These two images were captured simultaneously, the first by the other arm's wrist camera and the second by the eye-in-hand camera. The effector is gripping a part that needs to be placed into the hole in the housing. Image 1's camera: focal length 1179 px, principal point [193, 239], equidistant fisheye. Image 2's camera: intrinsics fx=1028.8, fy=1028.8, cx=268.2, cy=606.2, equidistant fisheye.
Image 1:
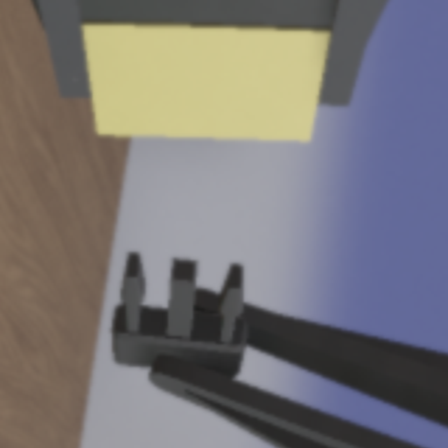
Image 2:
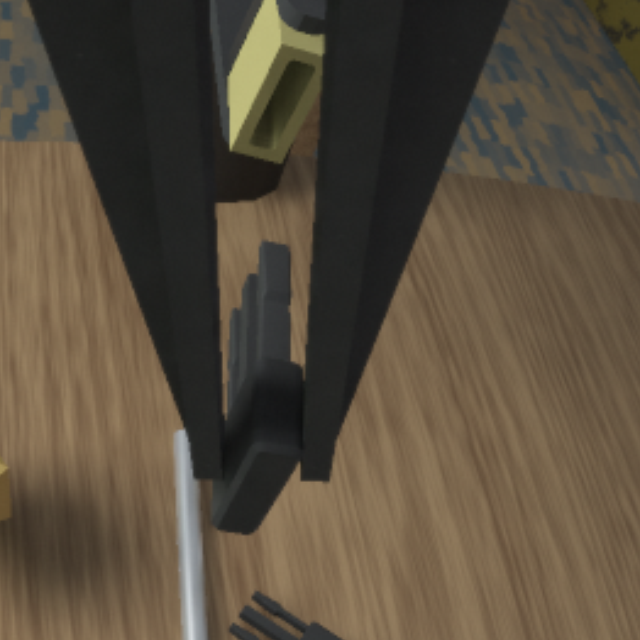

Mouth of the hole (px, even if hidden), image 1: [204, 101]
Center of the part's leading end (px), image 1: [184, 270]
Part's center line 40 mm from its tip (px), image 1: [178, 350]
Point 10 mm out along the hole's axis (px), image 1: [203, 135]
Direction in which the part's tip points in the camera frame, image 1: [0.04, -0.44, -0.90]
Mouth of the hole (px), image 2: [281, 106]
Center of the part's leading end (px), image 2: [258, 281]
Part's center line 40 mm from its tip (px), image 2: [254, 477]
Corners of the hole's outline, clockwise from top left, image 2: [290, 58], [317, 66], [273, 150], [247, 144]
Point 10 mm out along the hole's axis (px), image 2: [283, 136]
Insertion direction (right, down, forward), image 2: [-0.04, -0.91, 0.42]
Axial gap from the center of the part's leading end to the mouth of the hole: 49.5 mm
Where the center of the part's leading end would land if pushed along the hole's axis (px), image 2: [250, 109]
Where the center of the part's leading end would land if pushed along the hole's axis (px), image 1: [183, 135]
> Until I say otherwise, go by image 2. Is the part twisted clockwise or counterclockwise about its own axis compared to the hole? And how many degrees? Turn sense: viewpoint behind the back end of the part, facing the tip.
Counterclockwise, 4 degrees
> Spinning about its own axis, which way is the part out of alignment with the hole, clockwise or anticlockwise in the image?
It's out anticlockwise.
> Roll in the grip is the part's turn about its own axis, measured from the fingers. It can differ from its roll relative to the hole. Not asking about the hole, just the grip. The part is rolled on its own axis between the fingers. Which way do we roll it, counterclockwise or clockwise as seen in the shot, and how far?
Counterclockwise, 16°
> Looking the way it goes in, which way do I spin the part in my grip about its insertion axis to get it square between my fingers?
Counterclockwise
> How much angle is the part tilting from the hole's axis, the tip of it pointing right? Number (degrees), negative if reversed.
3
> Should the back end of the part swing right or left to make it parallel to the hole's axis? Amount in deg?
Right, 3 degrees
